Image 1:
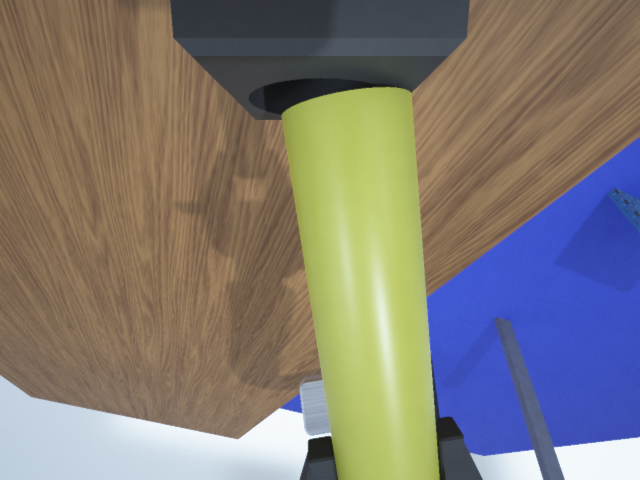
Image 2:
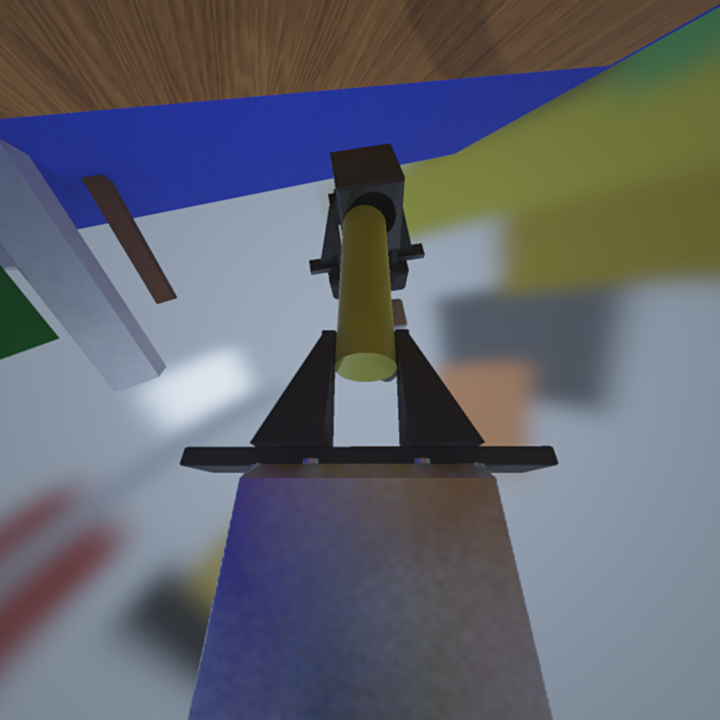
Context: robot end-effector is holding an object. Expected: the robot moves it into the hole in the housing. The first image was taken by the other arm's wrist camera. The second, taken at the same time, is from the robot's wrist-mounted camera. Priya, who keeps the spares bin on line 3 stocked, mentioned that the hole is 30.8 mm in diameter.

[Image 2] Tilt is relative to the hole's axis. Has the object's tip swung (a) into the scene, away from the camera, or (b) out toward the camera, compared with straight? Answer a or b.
a

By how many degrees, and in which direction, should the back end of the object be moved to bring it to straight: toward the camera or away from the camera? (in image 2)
2°, away from the camera

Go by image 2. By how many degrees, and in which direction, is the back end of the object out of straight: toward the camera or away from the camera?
2°, toward the camera

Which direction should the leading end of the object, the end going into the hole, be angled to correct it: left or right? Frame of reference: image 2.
left

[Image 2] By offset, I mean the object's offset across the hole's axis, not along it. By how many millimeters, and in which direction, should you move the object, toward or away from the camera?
2.4 mm toward the camera

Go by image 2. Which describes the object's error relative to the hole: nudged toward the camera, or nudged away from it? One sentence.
It's nudged away from the camera.

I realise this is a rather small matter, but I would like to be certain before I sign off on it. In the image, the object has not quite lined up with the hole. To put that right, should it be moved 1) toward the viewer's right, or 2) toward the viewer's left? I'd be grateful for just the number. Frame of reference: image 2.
1

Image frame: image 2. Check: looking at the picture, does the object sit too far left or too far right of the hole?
Too far left
